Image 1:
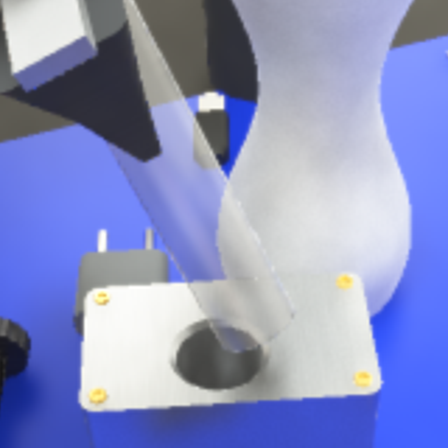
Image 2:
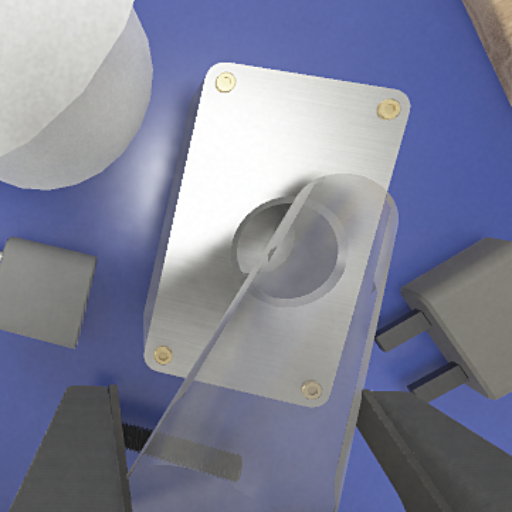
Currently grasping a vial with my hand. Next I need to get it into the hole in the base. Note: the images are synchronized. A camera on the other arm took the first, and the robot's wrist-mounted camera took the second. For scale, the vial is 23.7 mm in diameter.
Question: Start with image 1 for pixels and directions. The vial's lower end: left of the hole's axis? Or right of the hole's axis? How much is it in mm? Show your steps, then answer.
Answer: Tip at (259, 330), hole at (219, 352)
Gap along the axis ≈ 14.5 mm
Pushed straight in, it lands at (260, 364)
Its miss has a component of 40.6 px right
Scale that way ≈ 3.27 px/mm
Offset = 40.6 / 3.27 = 12.4 mm
Final answer: 12.4 mm right

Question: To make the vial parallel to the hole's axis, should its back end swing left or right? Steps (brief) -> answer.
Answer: Tip at (259, 330)
50 mm back along its center line: (177, 179)
If it were straight, that would be at (257, 190)
The difference has a component of 80.8 px left
At about 3.81 px/mm, that's 80.8 / 3.81 = 21.2 mm
Its back end leans asin(21.2 / 50) = 25° that way, so its tip points right
Final answer: Right

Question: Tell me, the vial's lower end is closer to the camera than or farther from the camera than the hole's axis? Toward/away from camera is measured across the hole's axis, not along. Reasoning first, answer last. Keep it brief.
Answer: Image 1: tip at (259, 330), hole at (219, 352)
Image 2: tip at (342, 217), hole at (288, 252)
Let g be the gap along the axis, d the offset away from image 1's camera, and s the offset to the right in image 1
s ≈ 12.4 mm
In image 1 it looks 5.6 mm out along the axis: 0.69 g + 0.72 d - 0.02 s = 5.6
In image 2 it looks 7.0 mm out along the axis: 0.28 g - 0.94 d - 0.21 s = 7.0
Solving: g = 14.6 mm, d = -5.9 mm
Final answer: Closer

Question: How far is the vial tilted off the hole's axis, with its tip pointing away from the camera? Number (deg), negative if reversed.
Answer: -22

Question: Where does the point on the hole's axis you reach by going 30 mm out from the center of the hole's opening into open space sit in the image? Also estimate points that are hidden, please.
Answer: (214, 279)

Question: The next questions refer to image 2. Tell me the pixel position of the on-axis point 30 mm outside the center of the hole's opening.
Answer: (325, 269)

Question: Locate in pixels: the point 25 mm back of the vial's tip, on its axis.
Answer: (324, 262)

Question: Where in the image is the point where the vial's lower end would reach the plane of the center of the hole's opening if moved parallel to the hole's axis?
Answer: (322, 213)

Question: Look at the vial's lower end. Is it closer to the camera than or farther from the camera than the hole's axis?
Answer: Farther

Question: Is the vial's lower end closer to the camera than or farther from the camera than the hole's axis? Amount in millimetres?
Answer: 4.8 mm farther
